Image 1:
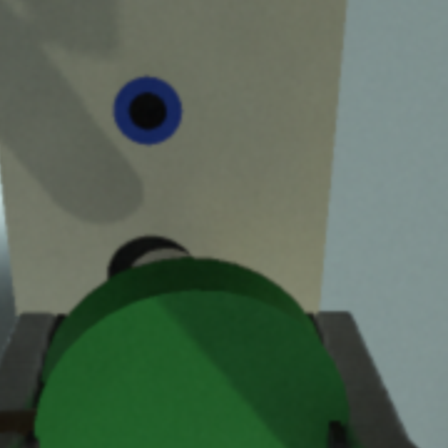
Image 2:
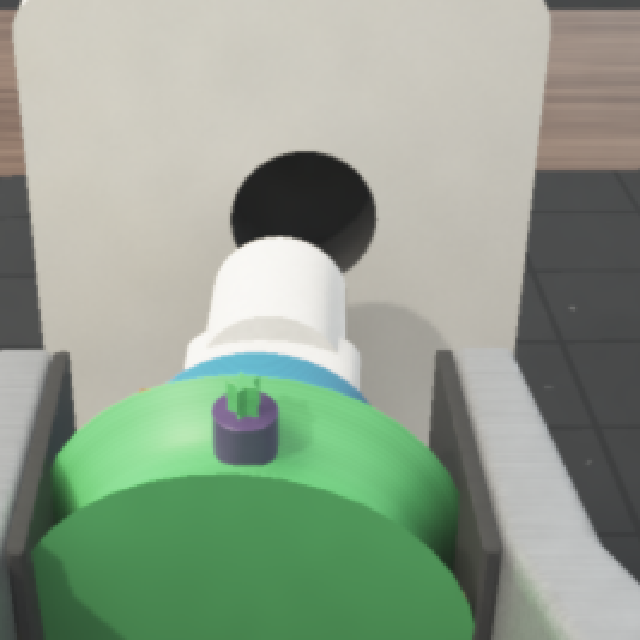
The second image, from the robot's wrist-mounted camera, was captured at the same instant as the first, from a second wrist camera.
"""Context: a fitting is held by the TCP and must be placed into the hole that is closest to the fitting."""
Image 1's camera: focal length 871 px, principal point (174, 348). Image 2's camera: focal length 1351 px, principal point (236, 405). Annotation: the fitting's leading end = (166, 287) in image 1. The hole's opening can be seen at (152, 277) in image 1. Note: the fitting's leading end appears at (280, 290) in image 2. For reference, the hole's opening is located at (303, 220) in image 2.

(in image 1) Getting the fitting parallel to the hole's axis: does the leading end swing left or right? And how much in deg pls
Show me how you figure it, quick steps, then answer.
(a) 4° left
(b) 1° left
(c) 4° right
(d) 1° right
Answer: Leading end at (166, 287)
30 mm back along its center line: (180, 366)
If it were straight, that would be at (162, 390)
The difference has a component of 16.4 px right
At about 7.33 px/mm, that's 16.4 / 7.33 = 2.2 mm
Its back end leans asin(2.2 / 30) = 4° that way, so its leading end points left
Answer: c
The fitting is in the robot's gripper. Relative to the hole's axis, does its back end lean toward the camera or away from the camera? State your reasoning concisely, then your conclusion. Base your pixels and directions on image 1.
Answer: If it were straight, the fitting would be seen about 28° from end-on
It's seen about 21° from end-on
Its back end leans 28 - 21 = 7° toward the camera, so its leading end points away from the camera
Answer: Toward
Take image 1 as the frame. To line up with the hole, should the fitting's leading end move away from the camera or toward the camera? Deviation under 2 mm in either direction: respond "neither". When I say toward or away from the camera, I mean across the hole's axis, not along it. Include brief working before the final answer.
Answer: Image 1: leading end at (166, 287), hole at (152, 277)
Image 2: leading end at (280, 290), hole at (303, 220)
Let g be the gap along the axis, d the offset away from image 1's camera, and s the offset to the right in image 1
s ≈ 2.5 mm
In image 1 it looks 1.6 mm out along the axis: 0.46 g + 0.89 d - 0.02 s = 1.6
In image 2 it looks 7.2 mm out along the axis: 0.41 g - 0.9 d - 0.14 s = 7.2
Solving: g = 10.5 mm, d = -3.6 mm
Answer: Away
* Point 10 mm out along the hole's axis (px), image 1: (150, 304)
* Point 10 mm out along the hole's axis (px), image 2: (306, 259)
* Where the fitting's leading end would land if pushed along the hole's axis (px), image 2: (278, 248)
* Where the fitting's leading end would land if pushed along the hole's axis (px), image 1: (167, 259)
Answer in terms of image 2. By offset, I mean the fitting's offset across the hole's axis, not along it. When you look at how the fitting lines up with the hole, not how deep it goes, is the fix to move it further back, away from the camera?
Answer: No
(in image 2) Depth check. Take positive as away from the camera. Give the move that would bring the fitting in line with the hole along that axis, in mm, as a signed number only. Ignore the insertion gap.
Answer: -3.2
